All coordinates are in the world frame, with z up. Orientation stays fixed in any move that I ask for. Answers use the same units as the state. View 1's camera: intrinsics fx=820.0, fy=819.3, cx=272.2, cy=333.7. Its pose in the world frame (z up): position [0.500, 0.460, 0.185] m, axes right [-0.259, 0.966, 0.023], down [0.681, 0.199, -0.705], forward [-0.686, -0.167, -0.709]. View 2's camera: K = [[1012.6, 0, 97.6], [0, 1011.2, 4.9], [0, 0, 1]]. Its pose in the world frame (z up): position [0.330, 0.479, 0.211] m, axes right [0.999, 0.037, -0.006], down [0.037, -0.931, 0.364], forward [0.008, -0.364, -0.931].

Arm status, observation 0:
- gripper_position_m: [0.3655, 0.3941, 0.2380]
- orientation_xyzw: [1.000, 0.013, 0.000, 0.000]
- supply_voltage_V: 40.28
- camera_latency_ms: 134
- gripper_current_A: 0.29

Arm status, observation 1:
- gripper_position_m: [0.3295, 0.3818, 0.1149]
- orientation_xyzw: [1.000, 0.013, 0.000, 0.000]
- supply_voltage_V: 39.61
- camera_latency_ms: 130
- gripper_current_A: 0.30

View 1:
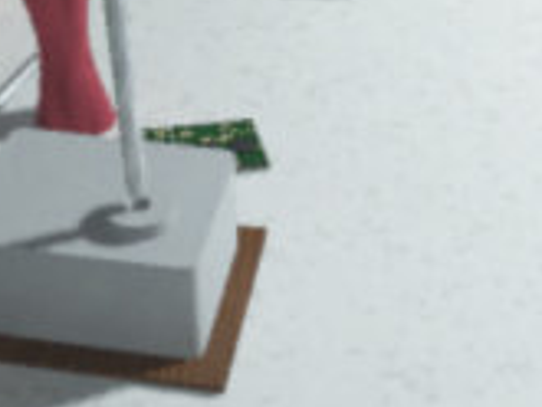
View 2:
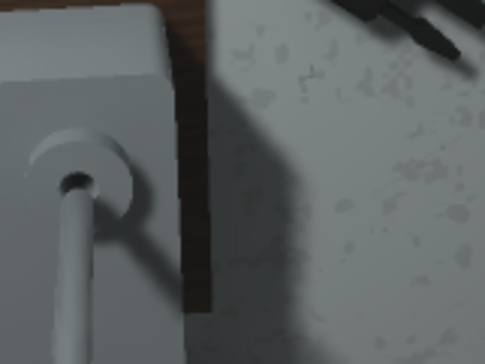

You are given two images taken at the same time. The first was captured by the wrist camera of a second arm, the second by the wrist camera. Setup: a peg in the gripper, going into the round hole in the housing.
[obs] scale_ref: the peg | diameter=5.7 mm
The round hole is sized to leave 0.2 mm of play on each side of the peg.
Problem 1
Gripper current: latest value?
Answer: 0.30 A

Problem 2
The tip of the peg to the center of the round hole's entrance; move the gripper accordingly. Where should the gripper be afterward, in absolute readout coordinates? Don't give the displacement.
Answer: [0.3295, 0.3818, 0.1126]

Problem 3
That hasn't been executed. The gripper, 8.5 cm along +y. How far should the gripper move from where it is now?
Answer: [0.0000, 0.0850, 0.0000]
